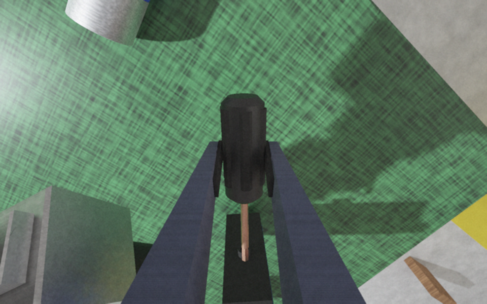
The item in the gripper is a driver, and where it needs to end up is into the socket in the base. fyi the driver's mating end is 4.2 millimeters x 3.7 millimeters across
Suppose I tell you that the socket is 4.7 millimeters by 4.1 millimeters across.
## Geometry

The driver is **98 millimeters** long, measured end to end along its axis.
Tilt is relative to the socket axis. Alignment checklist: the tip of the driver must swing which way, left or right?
right
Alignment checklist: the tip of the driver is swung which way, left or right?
left
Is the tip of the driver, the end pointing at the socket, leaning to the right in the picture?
No
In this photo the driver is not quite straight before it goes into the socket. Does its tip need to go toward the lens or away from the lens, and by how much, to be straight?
Away from the lens, 2°
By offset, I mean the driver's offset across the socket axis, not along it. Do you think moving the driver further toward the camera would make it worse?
Yes
